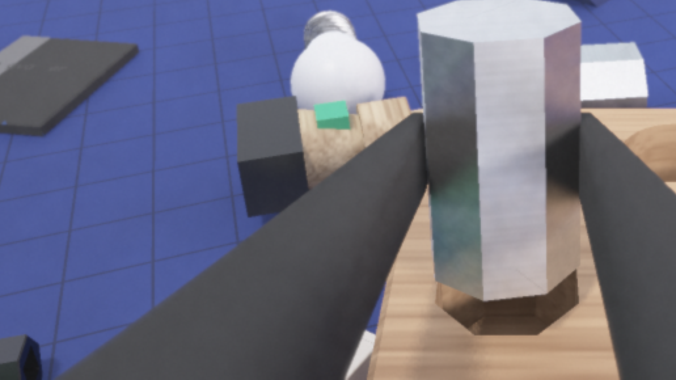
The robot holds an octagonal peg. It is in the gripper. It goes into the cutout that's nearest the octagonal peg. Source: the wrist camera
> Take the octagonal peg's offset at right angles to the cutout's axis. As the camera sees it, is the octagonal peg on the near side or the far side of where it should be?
the near side
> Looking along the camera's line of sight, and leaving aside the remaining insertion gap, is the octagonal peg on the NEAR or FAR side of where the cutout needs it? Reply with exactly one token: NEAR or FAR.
NEAR
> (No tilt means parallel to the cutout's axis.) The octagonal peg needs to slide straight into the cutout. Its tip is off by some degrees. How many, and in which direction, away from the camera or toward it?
10.2 degrees, toward the camera.
